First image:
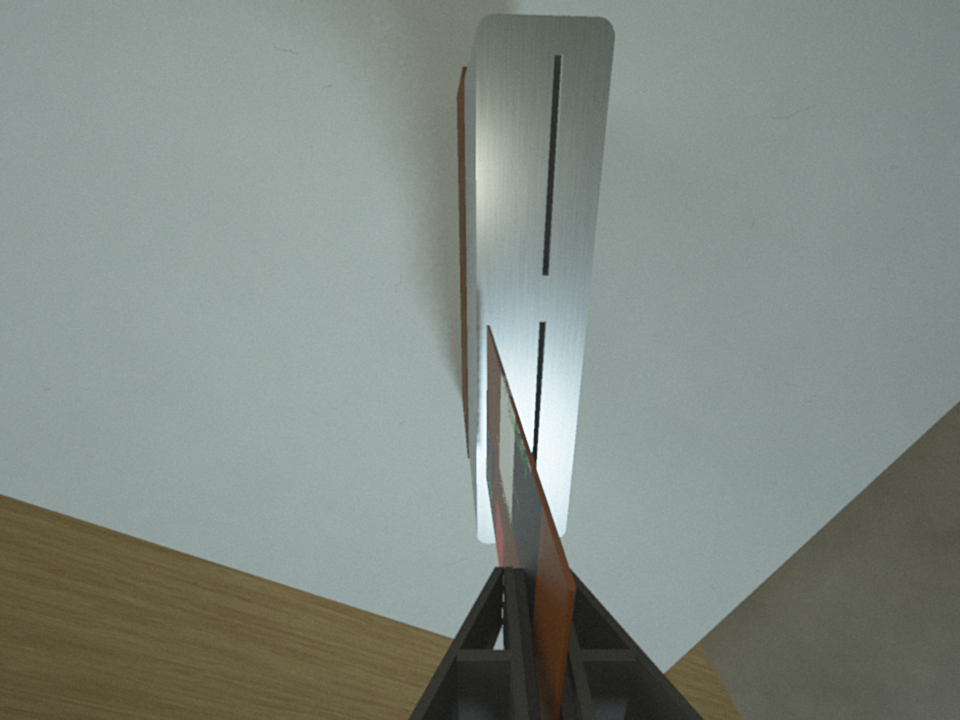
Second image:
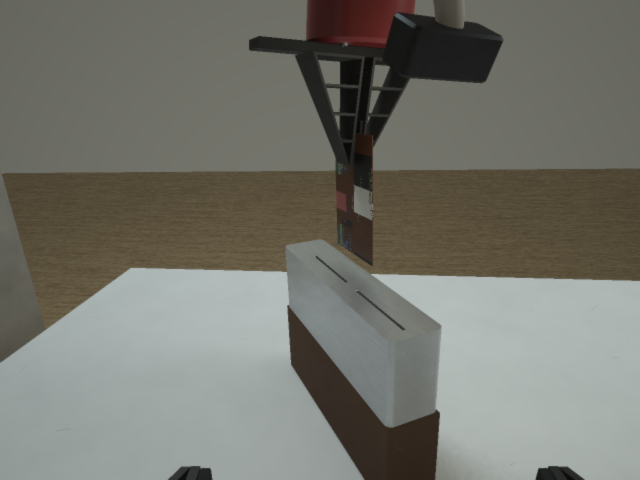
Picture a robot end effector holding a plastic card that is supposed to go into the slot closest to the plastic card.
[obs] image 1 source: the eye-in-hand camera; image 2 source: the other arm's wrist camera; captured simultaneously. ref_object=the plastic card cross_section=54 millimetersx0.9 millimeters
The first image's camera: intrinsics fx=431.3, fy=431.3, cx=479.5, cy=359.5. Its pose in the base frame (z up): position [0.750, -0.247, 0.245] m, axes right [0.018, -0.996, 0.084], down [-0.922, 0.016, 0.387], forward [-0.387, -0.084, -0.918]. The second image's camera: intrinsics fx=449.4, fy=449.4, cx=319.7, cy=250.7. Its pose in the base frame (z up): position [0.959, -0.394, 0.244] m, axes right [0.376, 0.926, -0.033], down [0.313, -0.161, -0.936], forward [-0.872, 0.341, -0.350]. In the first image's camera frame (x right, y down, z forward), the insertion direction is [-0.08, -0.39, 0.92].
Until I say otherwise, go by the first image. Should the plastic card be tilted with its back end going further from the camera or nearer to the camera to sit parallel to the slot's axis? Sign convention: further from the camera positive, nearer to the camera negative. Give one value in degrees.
-1
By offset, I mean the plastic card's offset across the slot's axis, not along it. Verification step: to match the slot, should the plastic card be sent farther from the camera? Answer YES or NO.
YES
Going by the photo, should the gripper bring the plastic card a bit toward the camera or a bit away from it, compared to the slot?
A bit away from the camera, 8.3 mm.
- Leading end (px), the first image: [487, 406]
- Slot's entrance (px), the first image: [538, 400]
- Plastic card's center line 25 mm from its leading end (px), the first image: [497, 454]
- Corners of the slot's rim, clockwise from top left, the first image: [539, 323], [545, 323], [536, 466], [531, 466]
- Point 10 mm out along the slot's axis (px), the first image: [544, 415]
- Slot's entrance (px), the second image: [330, 268]
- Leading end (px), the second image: [354, 254]
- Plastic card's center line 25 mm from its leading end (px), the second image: [353, 221]
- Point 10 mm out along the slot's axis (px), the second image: [329, 255]
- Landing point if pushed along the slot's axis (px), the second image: [354, 265]
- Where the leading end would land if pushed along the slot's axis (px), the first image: [484, 394]
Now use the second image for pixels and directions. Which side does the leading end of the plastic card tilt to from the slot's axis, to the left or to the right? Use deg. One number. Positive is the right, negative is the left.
0
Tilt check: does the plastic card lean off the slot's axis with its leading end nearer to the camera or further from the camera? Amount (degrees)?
Nearer, 1 degree
